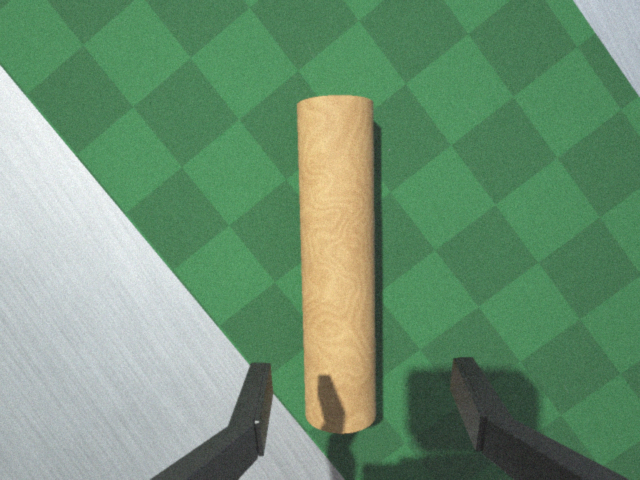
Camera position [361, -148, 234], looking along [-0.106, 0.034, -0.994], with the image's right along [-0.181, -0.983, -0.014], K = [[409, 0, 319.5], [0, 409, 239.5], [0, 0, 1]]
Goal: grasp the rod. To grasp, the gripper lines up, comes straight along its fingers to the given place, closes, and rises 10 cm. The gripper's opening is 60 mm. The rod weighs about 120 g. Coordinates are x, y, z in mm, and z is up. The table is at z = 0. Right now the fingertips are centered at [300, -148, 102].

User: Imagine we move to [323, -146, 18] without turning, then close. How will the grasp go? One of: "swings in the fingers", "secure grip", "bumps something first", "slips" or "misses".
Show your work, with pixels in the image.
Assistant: Open fingertips: [279, 267] and [391, 264]
Their height above the table: 18 mm
Way in: clear.
The fingers overlap it by 23 mm from their tips.
Width at the pads: 38 mm
Once gripped, the pads press on it head-on.
Weight: about 120 g
Center of mass: [337, 265]
The pads can hold that.
Answer: secure grip

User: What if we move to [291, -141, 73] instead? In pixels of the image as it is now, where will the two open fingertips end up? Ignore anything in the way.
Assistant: [267, 369] and [413, 365]
